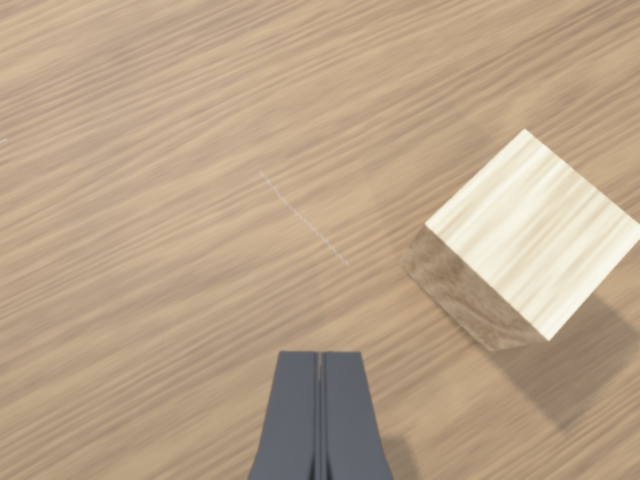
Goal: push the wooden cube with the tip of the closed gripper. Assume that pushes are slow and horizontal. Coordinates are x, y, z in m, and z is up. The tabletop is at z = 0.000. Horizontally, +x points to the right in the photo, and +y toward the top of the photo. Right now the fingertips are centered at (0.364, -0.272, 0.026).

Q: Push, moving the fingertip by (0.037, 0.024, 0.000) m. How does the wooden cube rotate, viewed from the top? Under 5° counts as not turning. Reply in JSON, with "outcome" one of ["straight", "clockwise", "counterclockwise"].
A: {"outcome": "straight"}

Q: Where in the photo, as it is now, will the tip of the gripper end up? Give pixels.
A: (477, 269)

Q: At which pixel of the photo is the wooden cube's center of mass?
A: (504, 248)

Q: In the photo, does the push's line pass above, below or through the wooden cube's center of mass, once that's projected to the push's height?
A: Through it
